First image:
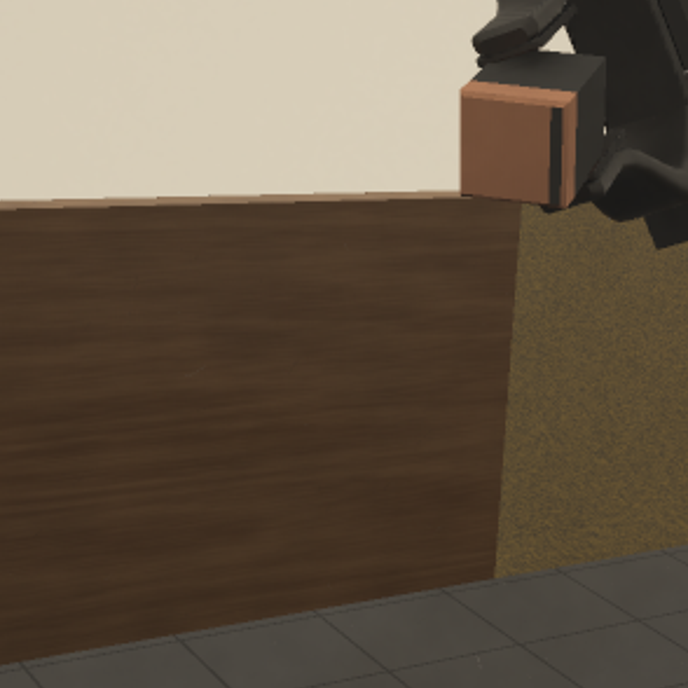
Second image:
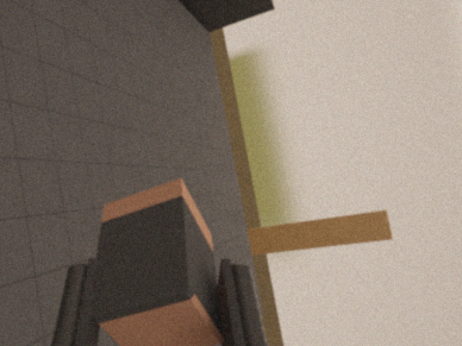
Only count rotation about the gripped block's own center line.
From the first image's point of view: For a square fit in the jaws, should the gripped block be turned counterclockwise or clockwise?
counterclockwise
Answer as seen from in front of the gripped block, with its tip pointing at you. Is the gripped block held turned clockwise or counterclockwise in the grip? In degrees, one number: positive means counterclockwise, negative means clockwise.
-24
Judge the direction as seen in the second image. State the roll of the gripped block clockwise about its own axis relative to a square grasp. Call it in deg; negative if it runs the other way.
-24
